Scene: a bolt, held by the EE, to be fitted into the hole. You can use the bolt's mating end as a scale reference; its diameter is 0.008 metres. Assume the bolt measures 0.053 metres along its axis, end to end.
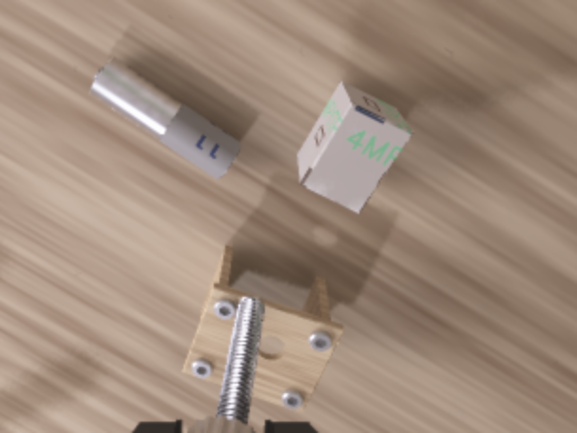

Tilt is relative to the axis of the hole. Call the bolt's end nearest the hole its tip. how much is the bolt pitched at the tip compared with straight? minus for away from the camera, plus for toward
+6.6°
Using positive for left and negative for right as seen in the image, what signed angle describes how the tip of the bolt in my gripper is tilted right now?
-4.8°
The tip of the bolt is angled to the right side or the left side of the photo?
It is angled to the right side.
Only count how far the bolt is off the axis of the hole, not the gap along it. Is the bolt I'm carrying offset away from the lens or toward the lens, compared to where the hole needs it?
It's offset toward the lens.
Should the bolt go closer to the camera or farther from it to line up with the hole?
Farther
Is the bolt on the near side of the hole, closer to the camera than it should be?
Yes
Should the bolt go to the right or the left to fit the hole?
It should go to the right.
